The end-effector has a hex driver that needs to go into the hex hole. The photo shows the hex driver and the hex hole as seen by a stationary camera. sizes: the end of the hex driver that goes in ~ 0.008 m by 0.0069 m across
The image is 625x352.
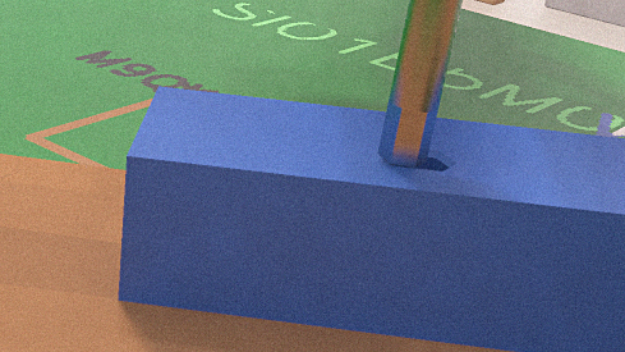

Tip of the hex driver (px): (401, 160)
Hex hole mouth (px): (425, 159)
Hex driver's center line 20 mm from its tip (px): (426, 43)
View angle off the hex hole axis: 69°
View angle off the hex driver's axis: 69°
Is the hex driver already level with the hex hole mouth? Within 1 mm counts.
Yes
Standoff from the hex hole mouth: 0.3 mm
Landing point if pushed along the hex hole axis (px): (401, 161)
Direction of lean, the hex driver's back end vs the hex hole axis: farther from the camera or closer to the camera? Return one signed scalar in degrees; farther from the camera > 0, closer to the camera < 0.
0
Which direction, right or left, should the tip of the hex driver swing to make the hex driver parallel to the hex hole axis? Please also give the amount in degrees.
Right, 3°
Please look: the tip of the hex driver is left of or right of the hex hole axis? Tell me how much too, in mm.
Left, 3.8 mm
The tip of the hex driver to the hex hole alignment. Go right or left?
Right
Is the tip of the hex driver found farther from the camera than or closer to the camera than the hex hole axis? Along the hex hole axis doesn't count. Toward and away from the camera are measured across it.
Closer
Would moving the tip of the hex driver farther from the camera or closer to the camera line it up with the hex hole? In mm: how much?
Farther, 2.8 mm
